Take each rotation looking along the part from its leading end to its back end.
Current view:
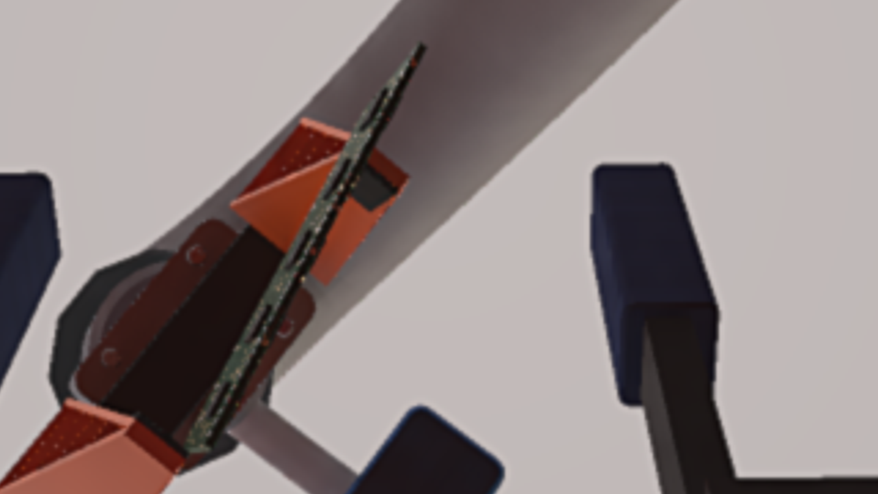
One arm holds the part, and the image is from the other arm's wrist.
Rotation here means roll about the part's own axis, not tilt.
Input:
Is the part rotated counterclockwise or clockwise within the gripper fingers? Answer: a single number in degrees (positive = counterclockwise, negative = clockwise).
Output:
11
